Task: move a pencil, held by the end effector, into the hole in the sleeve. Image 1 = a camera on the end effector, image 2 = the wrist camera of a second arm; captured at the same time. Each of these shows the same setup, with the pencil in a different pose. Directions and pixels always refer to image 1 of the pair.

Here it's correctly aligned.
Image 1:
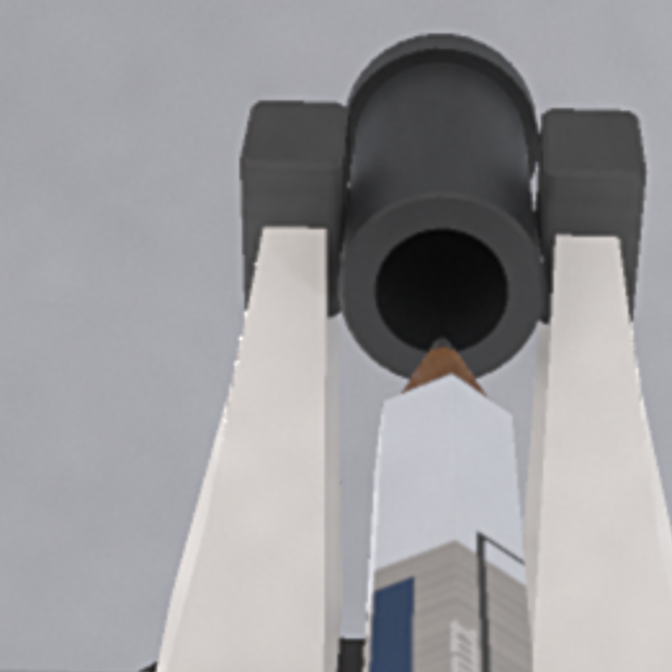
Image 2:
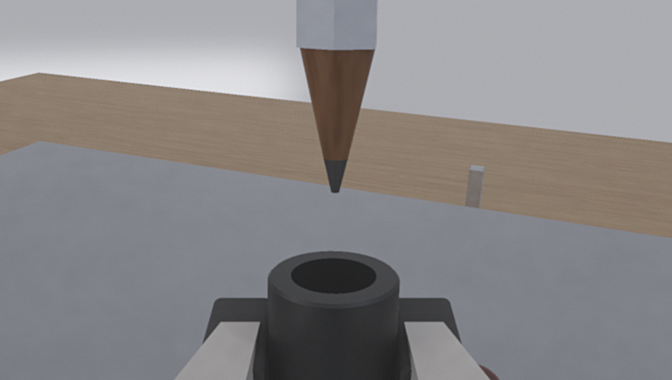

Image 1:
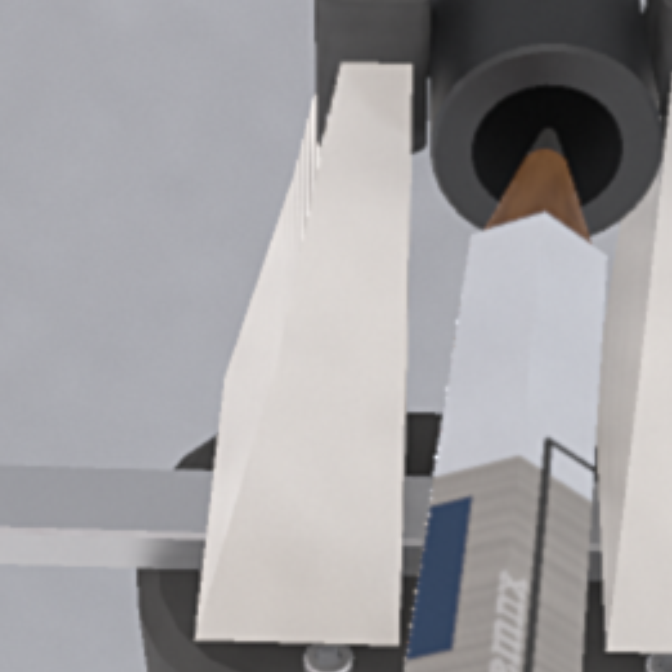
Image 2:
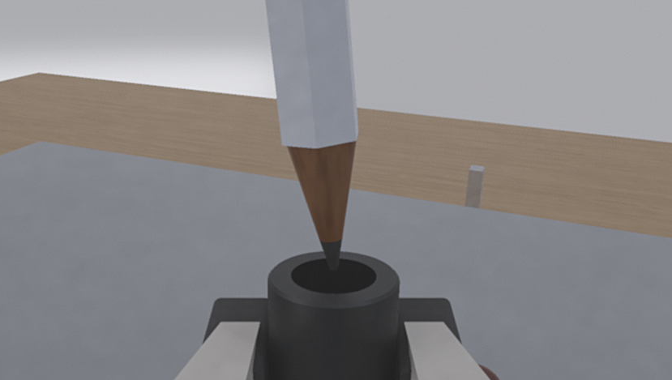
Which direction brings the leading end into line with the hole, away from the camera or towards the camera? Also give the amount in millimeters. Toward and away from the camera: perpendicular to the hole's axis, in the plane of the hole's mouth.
1.5 mm away
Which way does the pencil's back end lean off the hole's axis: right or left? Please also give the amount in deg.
6 degrees left
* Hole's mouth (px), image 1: (547, 151)
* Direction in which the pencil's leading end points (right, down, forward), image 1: [0.11, -0.65, 0.75]
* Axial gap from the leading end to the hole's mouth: 0.2 mm

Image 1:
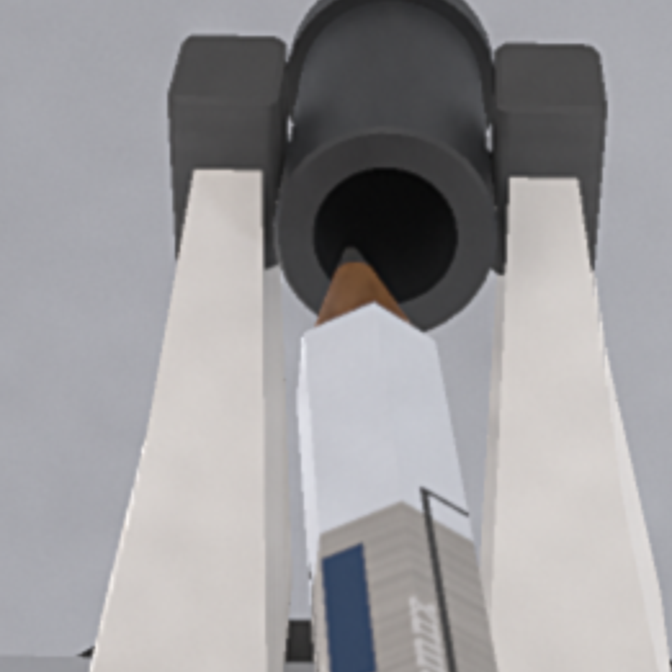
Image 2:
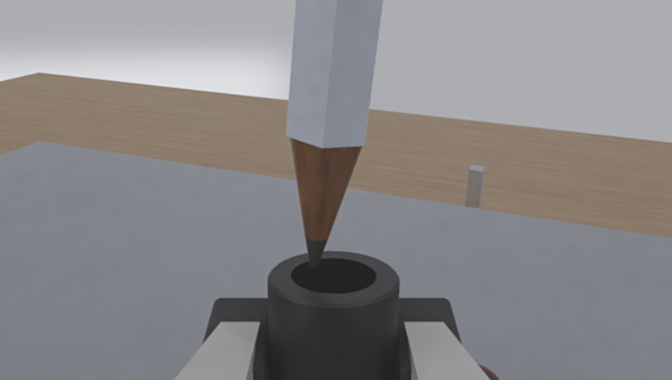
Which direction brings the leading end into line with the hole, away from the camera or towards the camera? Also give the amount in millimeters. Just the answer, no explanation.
1.0 mm towards
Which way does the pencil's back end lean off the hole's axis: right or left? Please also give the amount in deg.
5 degrees right
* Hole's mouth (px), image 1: (385, 237)
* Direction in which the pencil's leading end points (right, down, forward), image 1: [-0.08, -0.54, 0.84]
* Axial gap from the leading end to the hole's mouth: 1.7 mm
